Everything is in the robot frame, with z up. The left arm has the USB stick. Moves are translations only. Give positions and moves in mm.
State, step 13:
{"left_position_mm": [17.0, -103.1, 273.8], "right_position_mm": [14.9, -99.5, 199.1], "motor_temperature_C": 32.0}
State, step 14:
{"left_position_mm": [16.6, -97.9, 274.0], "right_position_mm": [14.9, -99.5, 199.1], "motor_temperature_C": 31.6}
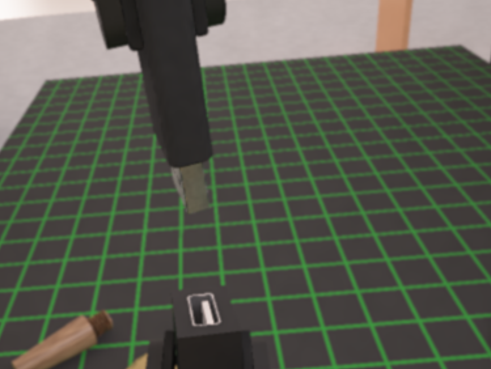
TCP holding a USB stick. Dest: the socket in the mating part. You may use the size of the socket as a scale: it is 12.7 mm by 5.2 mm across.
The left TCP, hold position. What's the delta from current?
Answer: [0.0, 0.0, 0.0]

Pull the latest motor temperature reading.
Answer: 31.6 C
